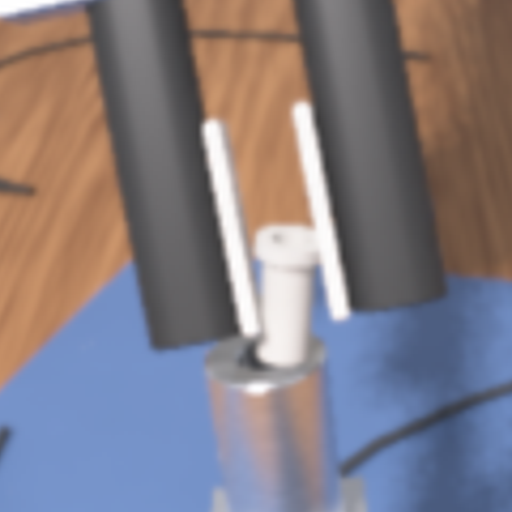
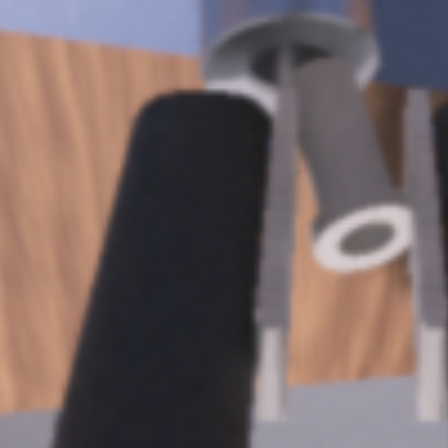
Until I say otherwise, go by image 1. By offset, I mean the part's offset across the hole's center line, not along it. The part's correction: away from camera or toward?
Away from the camera.

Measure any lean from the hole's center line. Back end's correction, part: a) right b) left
b

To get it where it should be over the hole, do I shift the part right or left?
left
